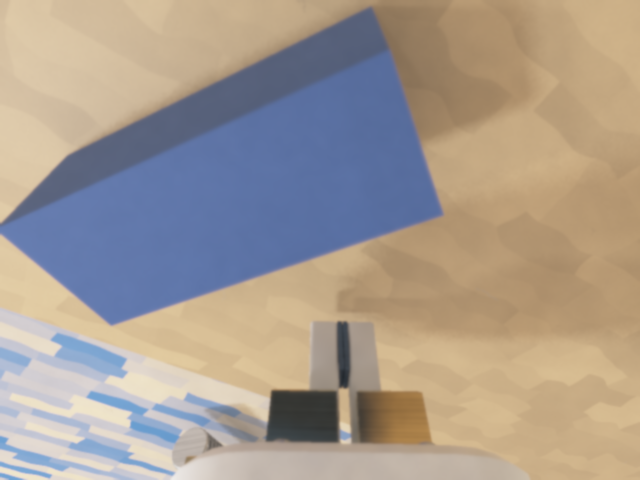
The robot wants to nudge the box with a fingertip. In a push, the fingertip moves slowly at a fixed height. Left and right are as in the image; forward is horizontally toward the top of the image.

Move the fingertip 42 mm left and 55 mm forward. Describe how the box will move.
It slides, and turns clockwise by about 25° (seen from above).

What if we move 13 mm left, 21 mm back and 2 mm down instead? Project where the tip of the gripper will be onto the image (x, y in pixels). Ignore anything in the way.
[306, 359]
